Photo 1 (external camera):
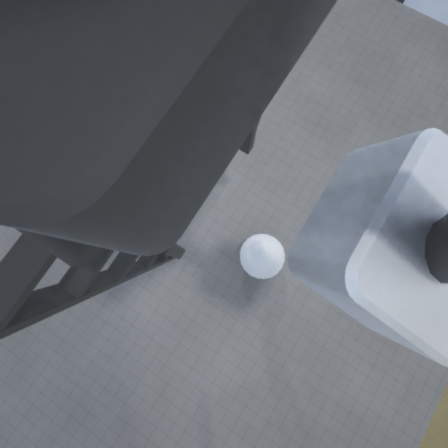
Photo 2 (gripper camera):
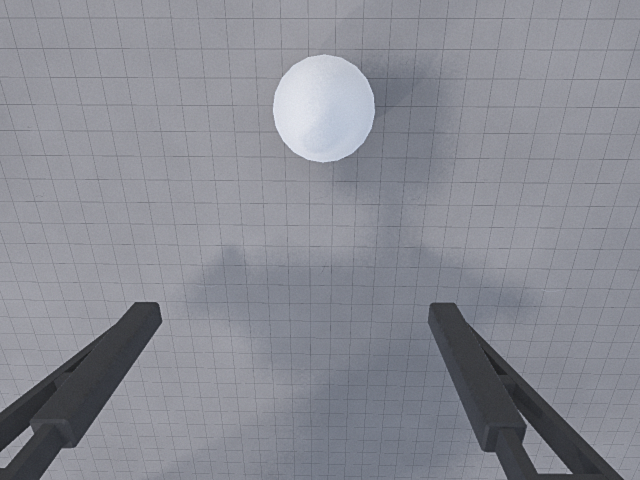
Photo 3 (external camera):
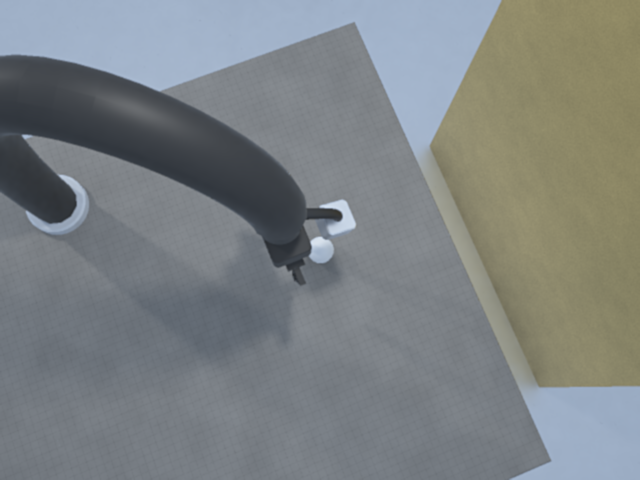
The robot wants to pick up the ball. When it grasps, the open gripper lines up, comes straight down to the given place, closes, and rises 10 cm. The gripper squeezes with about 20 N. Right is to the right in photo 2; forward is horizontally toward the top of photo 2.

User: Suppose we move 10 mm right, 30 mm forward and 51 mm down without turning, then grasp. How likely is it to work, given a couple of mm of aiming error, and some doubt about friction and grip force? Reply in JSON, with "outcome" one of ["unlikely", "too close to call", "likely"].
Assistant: {"outcome": "unlikely"}

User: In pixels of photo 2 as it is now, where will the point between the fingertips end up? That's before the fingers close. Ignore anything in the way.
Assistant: [327, 175]
